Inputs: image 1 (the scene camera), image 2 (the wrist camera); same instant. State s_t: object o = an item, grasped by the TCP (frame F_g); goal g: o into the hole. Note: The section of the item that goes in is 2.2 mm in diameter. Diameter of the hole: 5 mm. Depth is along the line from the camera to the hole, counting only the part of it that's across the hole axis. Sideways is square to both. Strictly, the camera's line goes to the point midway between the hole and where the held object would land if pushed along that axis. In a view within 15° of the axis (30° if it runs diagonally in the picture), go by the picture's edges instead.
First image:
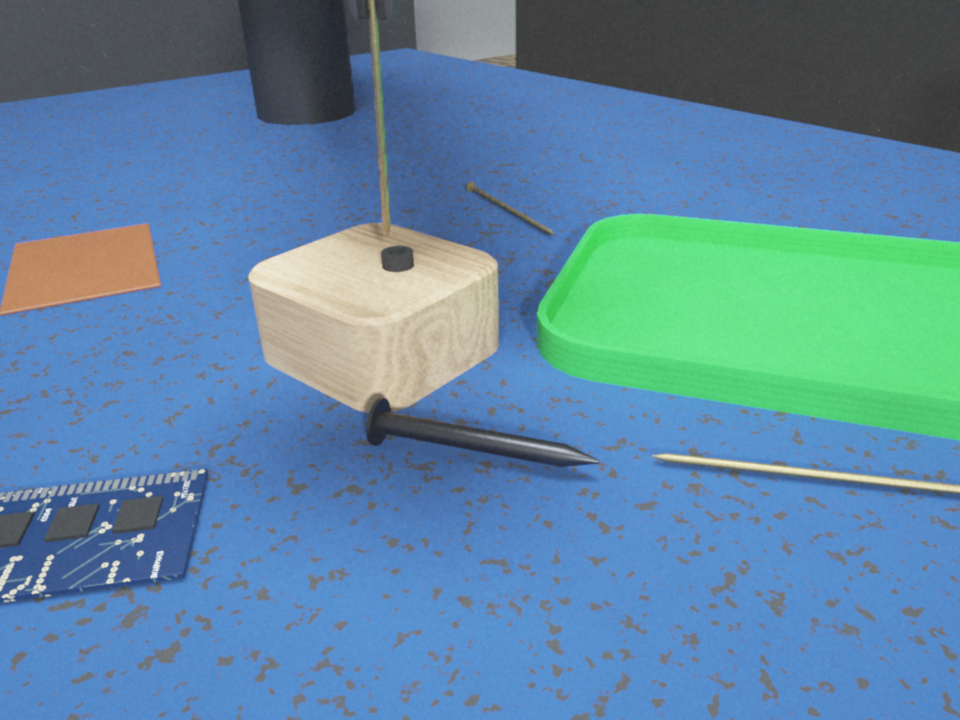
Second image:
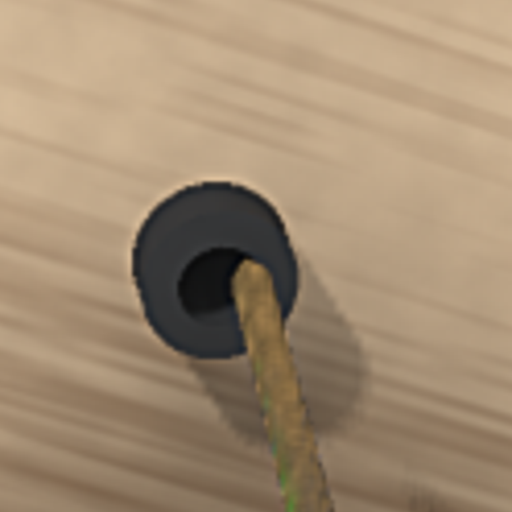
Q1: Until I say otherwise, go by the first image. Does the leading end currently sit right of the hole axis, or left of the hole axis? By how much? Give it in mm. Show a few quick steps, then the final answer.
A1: Leading end at x=387, y=236, hole at x=397, y=251
Gap along the axis ≈ 6.2 mm
Pushed straight in, it lands at x=389, y=256
Its miss has a component of 8.2 px left
Scale that way ≈ 3.47 px/mm
Offset = 8.2 / 3.47 = 2.4 mm
Answer: 2.4 mm left
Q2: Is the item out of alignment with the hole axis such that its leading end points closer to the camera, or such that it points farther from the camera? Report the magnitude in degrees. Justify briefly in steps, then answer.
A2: If it were straight, the item would be seen about 69° from end-on
It's seen about 65° from end-on
Its back end leans 69 - 65 = 4° closer to the camera, so its leading end points farther from the camera
Answer: 4 degrees farther
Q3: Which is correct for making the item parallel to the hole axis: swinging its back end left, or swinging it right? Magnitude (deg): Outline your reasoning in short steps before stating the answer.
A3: Leading end at x=387, y=236
50 mm back along its center line: x=375, y=50
If it were straight, that would be at x=370, y=47
The difference has a component of 4.6 px right
At about 4.05 px/mm, that's 4.6 / 4.05 = 1.1 mm
Its back end leans asin(1.1 / 50) = 1° that way, so its leading end points left
Answer: 1 degree left
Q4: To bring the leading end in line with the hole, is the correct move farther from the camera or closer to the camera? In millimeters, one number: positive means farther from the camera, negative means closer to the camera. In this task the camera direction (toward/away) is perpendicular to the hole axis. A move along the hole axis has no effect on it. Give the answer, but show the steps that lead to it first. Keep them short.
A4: The first image: leading end at x=387, y=236, hole at x=397, y=251
The second image: leading end at x=246, y=262, hole at x=220, y=286
Let g be the gap along the axis, d the offset away from the first image's camera, and s the offset to the right in the first image
s ≈ -2.3 mm
In the first image it looks 4.4 mm out along the axis: 0.93 g + 0.37 d = 4.4
In the second image it looks -0.8 mm out along the axis: 0.42 g + 0.9 d + 0.13 s = -0.8
Solving: g = 6.1 mm, d = -3.4 mm
Answer: 3.4
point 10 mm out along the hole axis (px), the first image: x=394, y=218
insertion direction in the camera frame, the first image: [0.02, 0.86, 0.50]
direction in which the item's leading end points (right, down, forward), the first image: [-0.01, 0.83, 0.56]
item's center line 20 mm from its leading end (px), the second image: x=281, y=400
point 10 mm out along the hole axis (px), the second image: x=243, y=358
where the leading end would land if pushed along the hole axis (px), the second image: x=232, y=220
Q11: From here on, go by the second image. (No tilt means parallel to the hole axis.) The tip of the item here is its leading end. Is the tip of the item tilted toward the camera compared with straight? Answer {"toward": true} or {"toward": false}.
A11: {"toward": false}
